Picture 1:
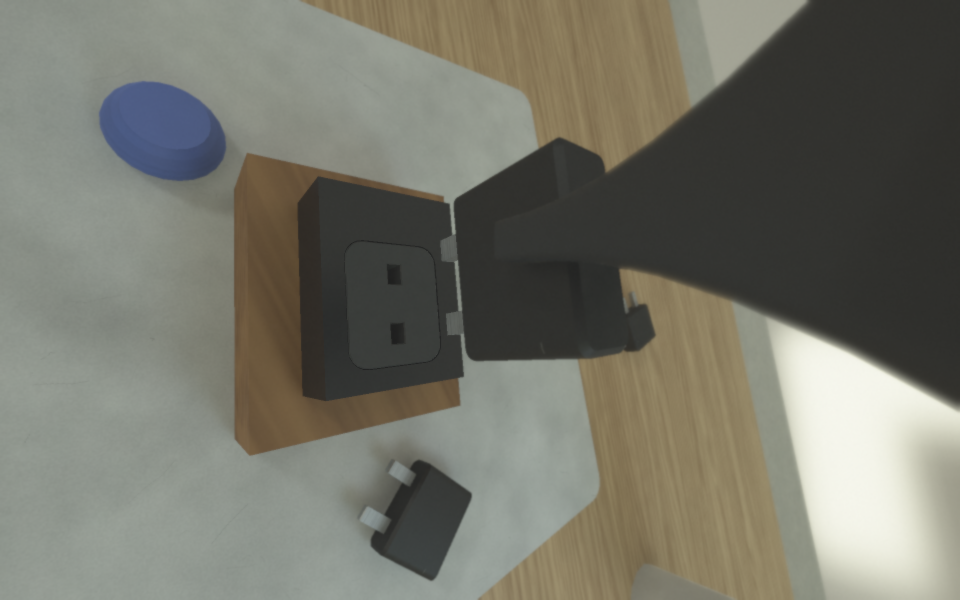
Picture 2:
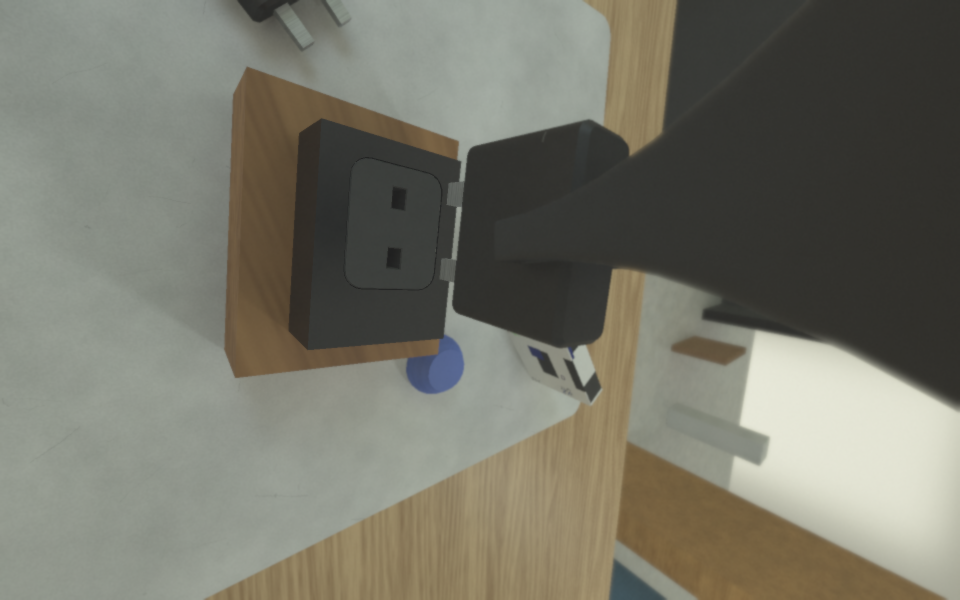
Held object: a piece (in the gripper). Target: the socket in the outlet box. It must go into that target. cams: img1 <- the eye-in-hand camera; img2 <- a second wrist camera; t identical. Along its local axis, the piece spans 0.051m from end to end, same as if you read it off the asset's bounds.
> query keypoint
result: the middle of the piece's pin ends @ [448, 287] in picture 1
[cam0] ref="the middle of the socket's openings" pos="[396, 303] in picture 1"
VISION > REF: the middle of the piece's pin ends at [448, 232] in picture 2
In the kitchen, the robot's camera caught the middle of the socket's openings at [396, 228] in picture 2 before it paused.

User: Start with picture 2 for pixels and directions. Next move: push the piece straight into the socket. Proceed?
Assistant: Yes. It's lined up and straight, so slide it straight in.
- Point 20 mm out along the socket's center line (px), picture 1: [424, 295]
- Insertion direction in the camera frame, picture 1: [-0.65, 0.16, 0.75]
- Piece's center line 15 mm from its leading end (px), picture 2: [480, 234]
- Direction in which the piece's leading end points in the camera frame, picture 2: [-0.65, -0.15, 0.75]
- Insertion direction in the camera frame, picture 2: [-0.65, -0.15, 0.75]
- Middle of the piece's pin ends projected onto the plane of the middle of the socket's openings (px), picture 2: [396, 229]
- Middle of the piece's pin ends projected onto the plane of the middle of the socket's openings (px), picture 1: [396, 302]
